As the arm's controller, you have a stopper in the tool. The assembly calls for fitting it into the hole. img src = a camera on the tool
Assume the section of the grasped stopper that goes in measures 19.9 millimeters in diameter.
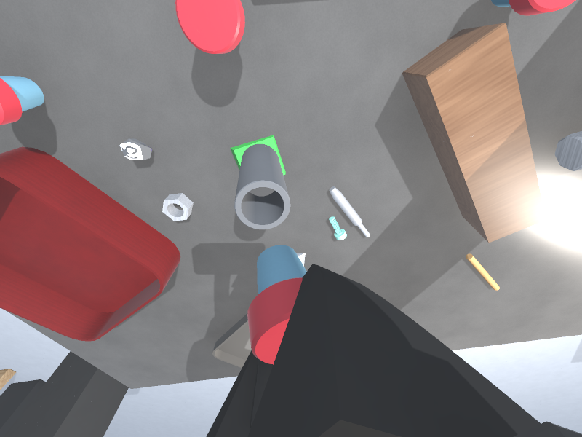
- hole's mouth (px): (262, 206)
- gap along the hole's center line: 27.4 mm
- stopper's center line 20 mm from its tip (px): (289, 302)
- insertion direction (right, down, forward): [-0.12, -0.52, 0.84]
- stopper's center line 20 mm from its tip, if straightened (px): (281, 300)
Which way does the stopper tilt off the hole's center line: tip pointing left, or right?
left
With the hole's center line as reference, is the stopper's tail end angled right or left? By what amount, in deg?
right, 7 deg
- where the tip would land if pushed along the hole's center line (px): (273, 224)
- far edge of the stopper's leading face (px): (278, 274)
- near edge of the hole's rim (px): (260, 187)
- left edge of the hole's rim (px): (241, 208)
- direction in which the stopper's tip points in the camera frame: [-0.24, -0.57, 0.79]
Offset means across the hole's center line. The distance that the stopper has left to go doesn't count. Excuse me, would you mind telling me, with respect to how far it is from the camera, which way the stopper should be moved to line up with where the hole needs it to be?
Nearer the camera
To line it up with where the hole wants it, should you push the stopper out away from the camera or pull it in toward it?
Pull in
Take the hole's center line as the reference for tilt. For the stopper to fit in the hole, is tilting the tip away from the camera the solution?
Yes
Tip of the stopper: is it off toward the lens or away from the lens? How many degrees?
Toward the lens, 4°
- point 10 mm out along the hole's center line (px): (263, 217)
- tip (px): (277, 260)
